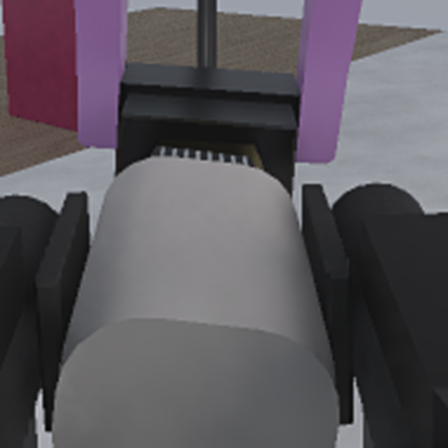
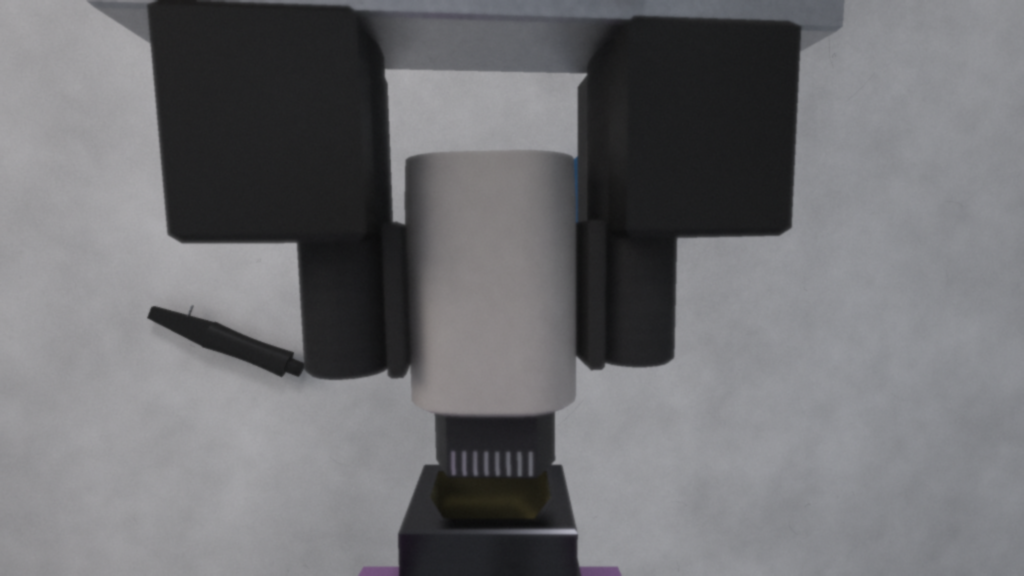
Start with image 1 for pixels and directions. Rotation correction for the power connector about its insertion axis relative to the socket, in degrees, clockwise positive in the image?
-3
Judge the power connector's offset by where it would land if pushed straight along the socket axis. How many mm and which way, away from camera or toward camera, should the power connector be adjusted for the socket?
1.5 mm away from the camera.
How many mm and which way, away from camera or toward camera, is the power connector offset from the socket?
1.5 mm toward the camera.
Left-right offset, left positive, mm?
0.9 mm
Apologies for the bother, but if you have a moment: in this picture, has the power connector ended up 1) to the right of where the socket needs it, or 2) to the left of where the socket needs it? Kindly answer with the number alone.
2
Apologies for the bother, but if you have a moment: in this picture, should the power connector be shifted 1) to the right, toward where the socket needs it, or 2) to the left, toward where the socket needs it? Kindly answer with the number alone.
1
